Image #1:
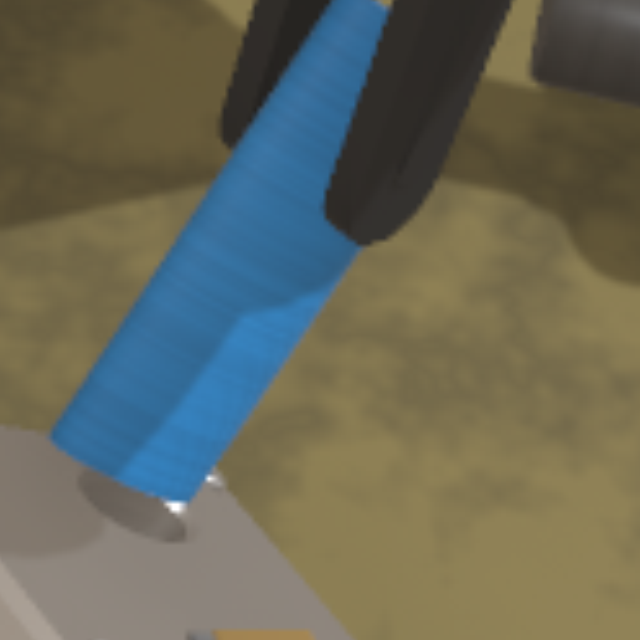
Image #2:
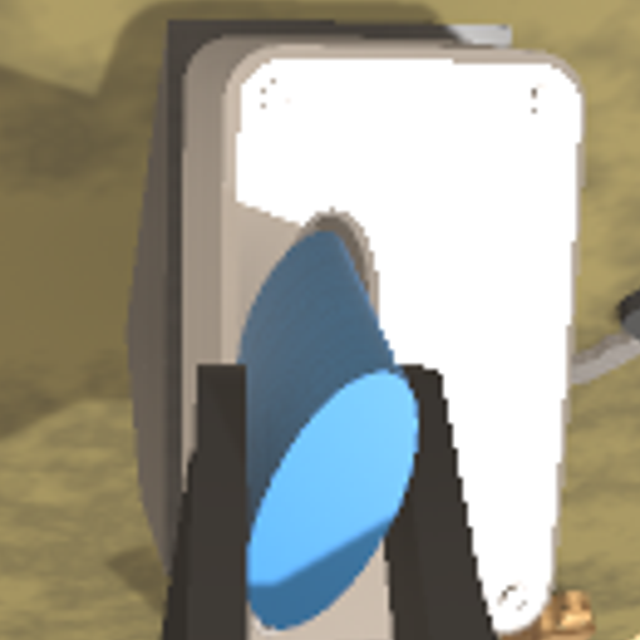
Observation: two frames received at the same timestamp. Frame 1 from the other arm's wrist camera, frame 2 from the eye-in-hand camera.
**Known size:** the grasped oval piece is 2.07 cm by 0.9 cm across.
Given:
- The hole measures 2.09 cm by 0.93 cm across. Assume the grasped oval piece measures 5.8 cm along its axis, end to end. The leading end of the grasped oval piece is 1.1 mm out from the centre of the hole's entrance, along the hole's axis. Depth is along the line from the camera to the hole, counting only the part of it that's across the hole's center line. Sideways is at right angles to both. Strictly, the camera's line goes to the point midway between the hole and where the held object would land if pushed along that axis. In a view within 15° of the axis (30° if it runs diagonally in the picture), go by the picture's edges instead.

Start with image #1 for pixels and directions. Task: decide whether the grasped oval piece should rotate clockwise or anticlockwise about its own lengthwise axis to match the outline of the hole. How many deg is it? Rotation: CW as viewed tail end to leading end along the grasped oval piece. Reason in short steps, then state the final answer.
Across its leading end, its midline runs from (51, 440) to (187, 495)
Matched to the hole, that would run from (72, 462) to (166, 475)
So it's rolled about 24° clockwise
So: 24 degrees anticlockwise
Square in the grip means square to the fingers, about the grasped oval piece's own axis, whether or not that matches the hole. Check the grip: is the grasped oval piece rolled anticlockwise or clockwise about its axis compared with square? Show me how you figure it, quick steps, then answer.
Across its leading end, its midline runs from (51, 440) to (187, 495)
Square in the fingers, that would run from (72, 462) to (166, 475)
So it's rolled about 24° clockwise
So: Clockwise
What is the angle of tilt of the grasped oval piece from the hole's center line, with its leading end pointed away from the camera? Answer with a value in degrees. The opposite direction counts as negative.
-3
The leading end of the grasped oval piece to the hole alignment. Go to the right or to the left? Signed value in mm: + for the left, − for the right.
-4.2
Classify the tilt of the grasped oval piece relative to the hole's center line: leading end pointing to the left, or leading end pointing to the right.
Right
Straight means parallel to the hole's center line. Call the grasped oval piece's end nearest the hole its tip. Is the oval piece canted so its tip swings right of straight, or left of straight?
Right
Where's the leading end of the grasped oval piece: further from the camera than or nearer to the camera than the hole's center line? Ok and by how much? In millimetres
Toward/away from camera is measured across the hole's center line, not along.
1.5 mm further
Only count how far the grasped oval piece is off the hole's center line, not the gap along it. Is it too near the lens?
No
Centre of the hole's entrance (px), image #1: (139, 505)
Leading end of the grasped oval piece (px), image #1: (120, 468)
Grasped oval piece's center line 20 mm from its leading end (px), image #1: (220, 318)
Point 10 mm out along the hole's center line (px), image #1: (200, 440)
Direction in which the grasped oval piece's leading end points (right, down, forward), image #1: [-0.51, 0.81, 0.29]
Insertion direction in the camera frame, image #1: [-0.61, 0.70, 0.36]
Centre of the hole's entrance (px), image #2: (330, 311)
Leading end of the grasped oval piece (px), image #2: (292, 318)
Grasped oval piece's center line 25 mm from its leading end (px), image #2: (305, 380)
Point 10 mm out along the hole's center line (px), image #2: (352, 332)
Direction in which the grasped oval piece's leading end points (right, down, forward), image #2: [-0.02, -0.24, 0.97]
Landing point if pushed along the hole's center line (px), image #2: (289, 316)
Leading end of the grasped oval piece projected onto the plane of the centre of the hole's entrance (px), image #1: (114, 476)
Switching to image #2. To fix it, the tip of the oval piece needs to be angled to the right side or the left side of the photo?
It needs to be angled to the left side.
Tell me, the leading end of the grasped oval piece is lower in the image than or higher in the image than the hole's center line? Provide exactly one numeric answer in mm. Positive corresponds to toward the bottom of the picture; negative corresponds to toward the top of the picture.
0.3
